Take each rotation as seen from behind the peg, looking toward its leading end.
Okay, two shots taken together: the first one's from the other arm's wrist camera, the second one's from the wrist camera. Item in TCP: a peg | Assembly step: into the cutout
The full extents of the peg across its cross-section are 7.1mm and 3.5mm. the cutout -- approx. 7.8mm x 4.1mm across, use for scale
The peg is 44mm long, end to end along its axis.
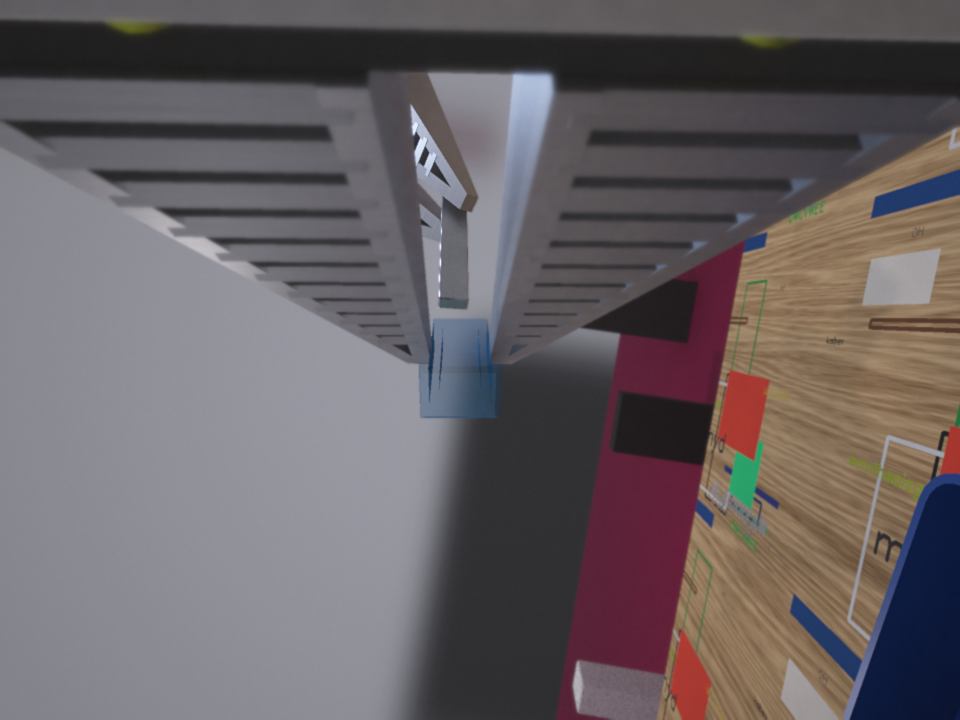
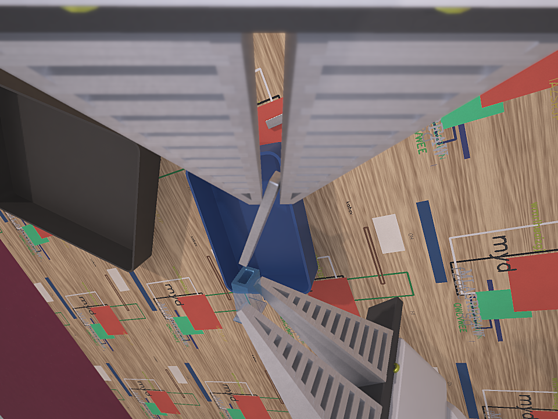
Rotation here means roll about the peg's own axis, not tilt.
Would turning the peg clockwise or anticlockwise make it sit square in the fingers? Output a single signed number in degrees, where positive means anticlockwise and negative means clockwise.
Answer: 20
